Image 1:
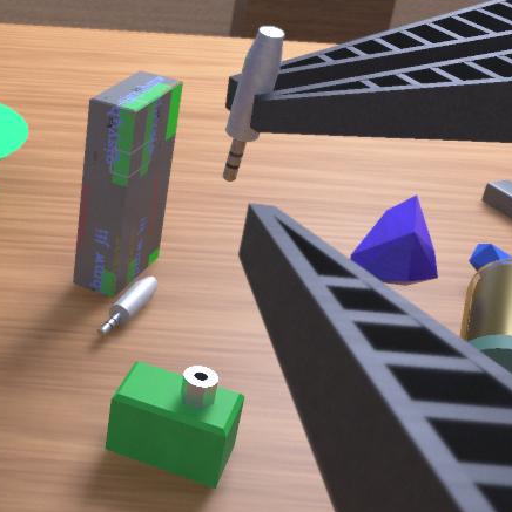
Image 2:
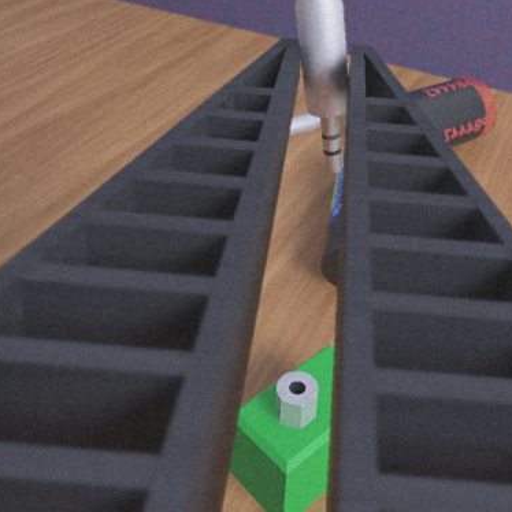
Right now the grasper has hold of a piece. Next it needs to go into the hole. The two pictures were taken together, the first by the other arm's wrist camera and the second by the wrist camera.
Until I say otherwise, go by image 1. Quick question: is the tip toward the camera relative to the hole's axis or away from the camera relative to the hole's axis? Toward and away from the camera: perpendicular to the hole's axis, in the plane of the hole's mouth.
Away

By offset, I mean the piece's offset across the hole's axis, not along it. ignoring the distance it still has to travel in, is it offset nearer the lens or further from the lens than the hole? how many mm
further from the lens, 3.2 mm

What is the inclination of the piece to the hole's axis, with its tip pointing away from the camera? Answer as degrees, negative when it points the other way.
+7.2

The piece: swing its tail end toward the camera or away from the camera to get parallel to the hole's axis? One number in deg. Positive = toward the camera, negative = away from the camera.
-7.2

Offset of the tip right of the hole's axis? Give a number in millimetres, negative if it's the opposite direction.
-2.0

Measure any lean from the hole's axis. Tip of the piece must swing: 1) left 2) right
2

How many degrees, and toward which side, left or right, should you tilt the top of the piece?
5.3 degrees, left
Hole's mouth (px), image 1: [201, 376]
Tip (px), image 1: [228, 178]
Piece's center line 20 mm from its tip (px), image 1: [248, 111]
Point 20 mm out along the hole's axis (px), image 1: [211, 319]
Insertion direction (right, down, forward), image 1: [-0.04, 0.86, 0.50]
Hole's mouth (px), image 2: [297, 387]
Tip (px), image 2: [333, 169]
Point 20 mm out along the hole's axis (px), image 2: [302, 324]
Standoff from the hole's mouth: 61.3 mm
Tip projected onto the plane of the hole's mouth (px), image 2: [313, 389]
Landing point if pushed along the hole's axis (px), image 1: [195, 368]
